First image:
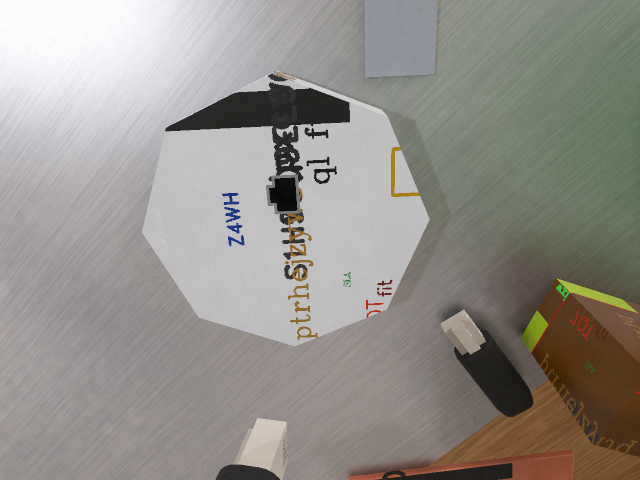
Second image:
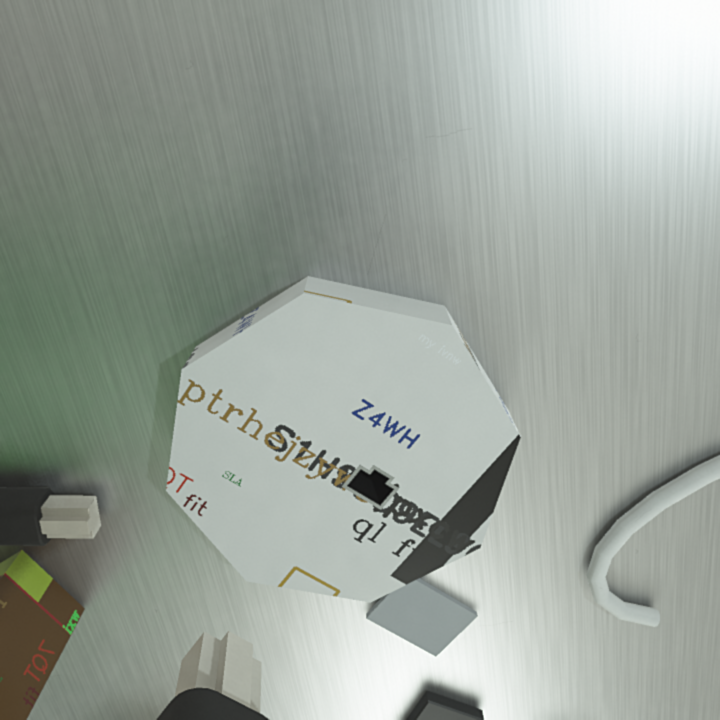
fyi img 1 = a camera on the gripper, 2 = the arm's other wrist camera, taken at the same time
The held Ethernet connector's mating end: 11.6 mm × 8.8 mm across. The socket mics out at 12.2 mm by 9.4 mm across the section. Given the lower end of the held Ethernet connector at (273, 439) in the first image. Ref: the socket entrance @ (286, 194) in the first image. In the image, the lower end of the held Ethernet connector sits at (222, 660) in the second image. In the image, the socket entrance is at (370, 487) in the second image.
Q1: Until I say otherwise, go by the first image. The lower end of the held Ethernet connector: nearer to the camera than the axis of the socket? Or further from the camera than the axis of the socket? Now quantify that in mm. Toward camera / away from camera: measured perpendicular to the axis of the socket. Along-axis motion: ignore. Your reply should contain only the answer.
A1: 31.8 mm further

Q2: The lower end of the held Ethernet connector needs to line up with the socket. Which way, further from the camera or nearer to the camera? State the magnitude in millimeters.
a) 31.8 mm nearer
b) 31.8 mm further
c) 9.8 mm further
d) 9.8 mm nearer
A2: a

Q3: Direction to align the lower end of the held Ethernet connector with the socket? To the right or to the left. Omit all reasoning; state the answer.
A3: Left
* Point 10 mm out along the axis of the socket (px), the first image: (284, 203)
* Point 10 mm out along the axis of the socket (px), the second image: (371, 507)
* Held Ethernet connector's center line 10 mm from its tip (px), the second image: (217, 705)
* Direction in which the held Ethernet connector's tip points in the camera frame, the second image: [-0.12, -0.26, 0.96]
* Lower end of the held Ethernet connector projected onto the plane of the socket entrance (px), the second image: (276, 431)
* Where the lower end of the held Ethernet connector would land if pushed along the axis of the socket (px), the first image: (292, 277)
